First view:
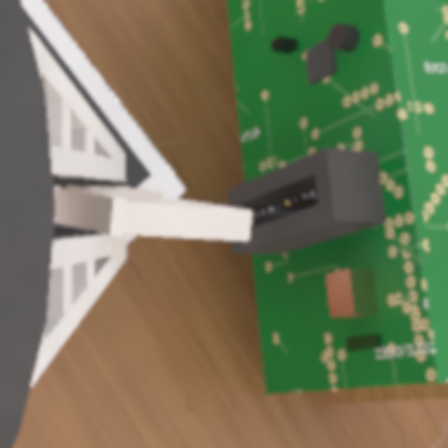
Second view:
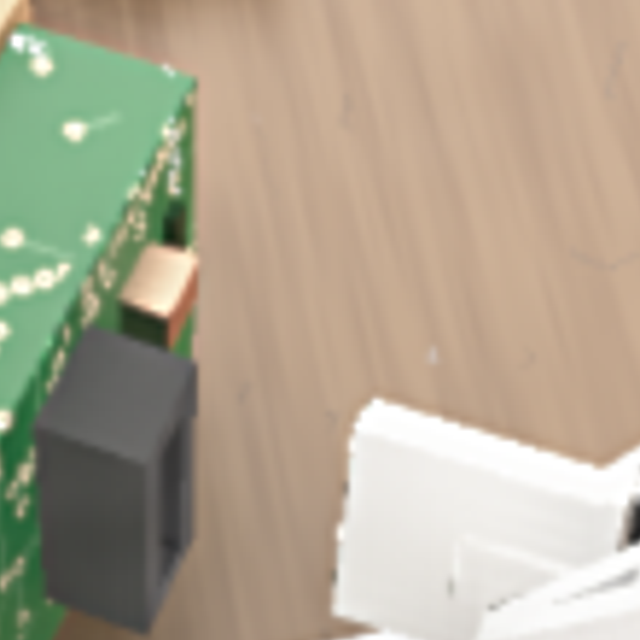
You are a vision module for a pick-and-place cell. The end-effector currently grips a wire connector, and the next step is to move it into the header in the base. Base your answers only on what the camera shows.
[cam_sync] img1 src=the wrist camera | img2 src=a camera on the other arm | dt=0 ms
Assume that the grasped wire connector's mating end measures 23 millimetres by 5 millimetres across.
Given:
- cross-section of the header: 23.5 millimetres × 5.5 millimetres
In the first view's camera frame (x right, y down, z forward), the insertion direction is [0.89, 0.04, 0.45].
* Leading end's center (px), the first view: [210, 218]
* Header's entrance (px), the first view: [276, 204]
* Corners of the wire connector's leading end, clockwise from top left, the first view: [175, 198], [253, 210], [250, 241], [172, 226]
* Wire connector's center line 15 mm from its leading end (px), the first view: [135, 213]
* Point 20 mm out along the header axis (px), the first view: [182, 199]
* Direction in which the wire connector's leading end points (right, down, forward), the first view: [0.86, 0.06, 0.50]
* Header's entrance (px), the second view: [171, 503]
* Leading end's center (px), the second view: [350, 507]
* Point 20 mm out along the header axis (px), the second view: [362, 571]
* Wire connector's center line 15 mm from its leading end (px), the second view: [498, 556]
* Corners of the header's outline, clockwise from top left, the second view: [182, 412], [181, 546], [160, 589], [159, 456]
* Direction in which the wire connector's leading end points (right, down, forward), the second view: [-0.90, -0.28, 0.33]
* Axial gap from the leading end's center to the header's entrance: 17 mm
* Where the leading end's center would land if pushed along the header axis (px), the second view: [187, 450]
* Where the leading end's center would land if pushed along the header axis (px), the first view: [290, 221]

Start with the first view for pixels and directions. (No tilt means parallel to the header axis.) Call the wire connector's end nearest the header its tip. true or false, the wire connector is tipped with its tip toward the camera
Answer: false

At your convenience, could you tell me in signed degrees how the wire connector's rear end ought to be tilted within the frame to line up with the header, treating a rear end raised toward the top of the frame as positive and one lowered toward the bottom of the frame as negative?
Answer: -1.7°

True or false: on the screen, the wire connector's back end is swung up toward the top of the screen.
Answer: True

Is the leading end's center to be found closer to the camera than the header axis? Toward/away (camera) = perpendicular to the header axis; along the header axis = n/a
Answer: Yes

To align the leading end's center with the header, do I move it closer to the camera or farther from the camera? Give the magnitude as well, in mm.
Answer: 5 mm farther

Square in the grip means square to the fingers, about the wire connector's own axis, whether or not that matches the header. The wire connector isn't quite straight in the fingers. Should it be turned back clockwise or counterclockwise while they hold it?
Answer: It should be turned back counterclockwise, 5.3 degrees.

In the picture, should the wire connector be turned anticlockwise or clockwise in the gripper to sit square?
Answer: anticlockwise

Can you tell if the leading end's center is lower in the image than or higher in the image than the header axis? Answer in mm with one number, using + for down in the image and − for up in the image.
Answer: +3

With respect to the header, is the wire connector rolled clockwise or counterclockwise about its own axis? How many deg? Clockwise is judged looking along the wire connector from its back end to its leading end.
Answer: 17.8° clockwise

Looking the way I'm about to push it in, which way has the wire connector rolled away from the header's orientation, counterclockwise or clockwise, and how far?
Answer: Clockwise, 17.8°.
